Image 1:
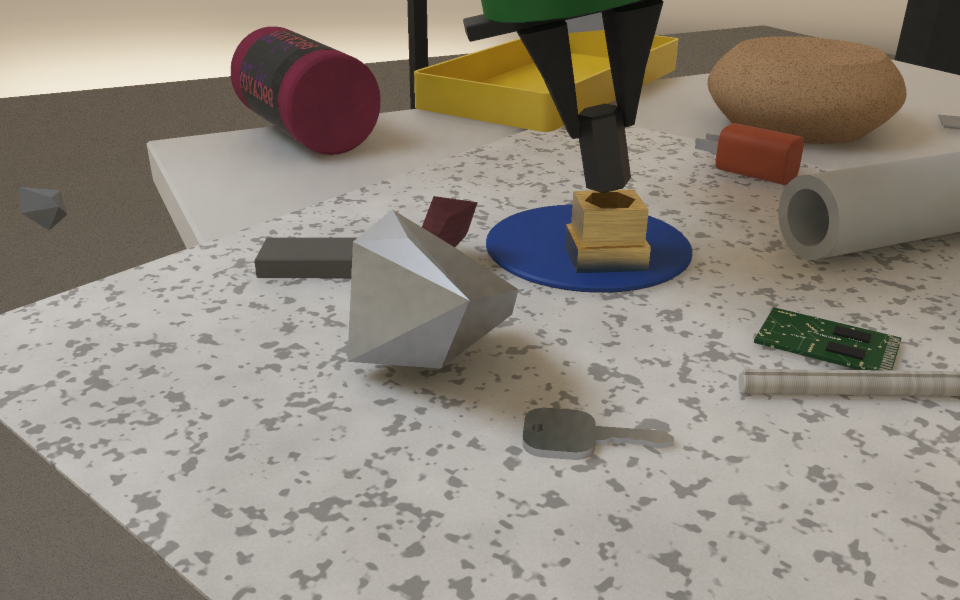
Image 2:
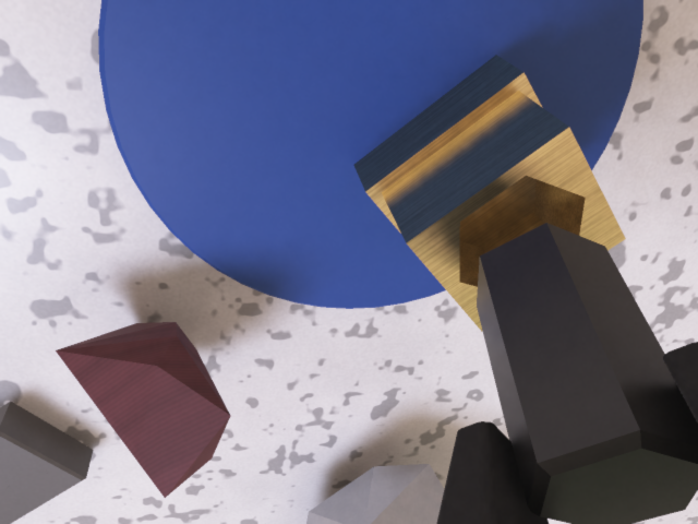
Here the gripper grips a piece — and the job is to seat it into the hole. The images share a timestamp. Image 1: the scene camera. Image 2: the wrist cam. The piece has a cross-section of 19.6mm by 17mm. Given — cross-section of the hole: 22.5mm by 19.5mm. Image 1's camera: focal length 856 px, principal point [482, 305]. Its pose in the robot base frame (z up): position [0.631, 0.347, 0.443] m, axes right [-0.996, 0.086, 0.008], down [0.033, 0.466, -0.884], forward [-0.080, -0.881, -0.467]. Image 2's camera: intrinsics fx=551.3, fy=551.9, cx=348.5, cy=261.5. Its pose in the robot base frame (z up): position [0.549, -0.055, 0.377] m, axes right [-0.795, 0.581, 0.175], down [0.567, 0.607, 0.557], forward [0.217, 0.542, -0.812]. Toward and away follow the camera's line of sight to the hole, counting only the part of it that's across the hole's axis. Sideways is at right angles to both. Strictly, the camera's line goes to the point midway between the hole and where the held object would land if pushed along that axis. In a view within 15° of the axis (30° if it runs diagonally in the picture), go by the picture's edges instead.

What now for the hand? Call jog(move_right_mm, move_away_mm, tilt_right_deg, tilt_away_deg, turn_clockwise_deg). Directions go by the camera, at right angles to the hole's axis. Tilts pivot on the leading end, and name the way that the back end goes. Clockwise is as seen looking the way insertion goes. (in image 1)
jog(1.0, 0.6, 12, 2, 0)
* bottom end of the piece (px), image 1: [609, 185]
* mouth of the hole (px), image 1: [610, 200]
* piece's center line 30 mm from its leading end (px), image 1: [599, 117]
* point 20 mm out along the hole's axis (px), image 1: [613, 155]
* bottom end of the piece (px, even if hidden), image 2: [535, 272]
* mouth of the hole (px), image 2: [520, 241]
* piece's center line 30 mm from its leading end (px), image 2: [610, 465]
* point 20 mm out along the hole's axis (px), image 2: [589, 325]
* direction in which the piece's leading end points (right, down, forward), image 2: [0.00, -0.66, 0.76]
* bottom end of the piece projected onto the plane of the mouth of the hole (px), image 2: [515, 246]
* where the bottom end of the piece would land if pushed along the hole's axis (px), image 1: [607, 200]
